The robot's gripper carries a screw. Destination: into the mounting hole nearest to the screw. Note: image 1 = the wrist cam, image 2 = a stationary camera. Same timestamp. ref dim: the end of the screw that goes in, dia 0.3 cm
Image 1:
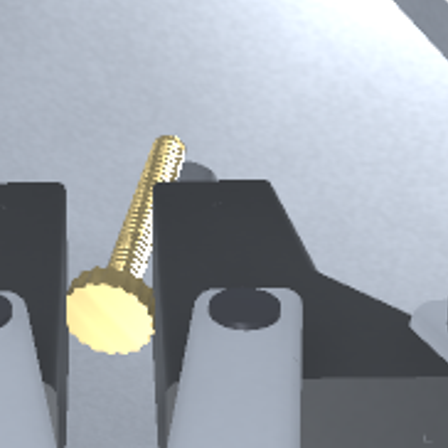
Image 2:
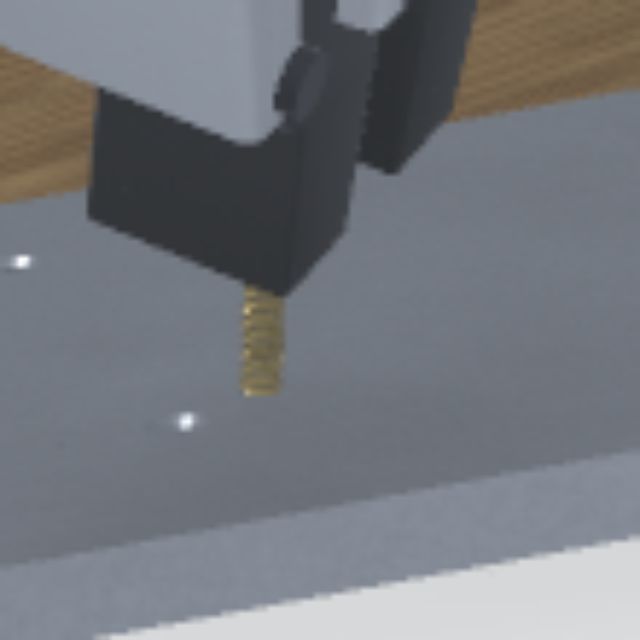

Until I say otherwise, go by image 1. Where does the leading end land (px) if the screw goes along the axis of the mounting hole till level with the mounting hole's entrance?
(175, 129)

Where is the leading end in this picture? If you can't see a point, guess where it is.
(169, 147)

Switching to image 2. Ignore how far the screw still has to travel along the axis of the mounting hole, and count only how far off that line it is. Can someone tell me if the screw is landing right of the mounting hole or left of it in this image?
It's landing right of it.

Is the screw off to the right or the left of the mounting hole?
It's off to the right.

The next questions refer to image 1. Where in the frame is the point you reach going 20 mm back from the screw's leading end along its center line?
(113, 302)

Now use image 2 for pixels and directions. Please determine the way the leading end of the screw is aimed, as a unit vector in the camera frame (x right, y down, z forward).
[0.01, 0.90, 0.44]

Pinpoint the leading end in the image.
(261, 389)

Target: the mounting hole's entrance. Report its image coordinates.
(172, 425)

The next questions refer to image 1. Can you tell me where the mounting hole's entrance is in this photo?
(192, 179)

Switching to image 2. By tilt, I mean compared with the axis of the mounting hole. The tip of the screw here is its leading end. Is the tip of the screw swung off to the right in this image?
No.

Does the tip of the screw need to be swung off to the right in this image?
Yes.

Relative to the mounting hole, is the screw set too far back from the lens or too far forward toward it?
Too far forward toward the lens, 2 mm.

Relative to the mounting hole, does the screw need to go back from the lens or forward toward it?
Back from the lens, 2 mm.

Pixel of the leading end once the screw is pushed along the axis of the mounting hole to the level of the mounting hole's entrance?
(264, 419)

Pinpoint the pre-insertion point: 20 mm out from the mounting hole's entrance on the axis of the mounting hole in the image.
(136, 136)

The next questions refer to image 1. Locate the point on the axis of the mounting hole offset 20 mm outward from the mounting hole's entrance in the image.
(138, 360)

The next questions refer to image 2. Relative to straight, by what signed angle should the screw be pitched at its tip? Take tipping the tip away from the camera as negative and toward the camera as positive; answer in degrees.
+6°

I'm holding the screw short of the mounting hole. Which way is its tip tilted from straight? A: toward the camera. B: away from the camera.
B

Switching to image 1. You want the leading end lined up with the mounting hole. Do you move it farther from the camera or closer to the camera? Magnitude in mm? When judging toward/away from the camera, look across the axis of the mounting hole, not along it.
Farther, 6 mm

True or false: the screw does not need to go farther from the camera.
False
